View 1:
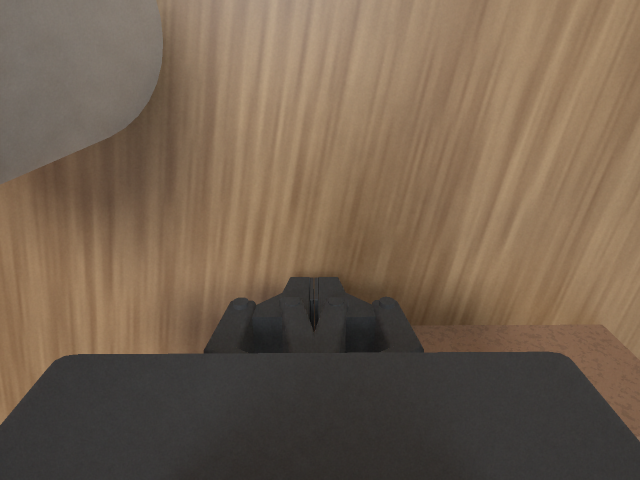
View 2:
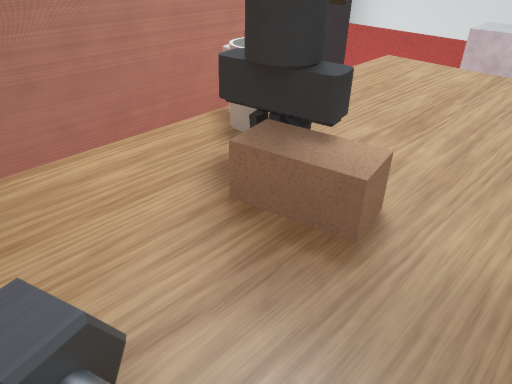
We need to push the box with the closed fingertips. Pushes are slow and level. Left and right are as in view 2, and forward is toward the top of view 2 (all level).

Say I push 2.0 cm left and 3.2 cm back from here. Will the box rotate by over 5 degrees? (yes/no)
yes
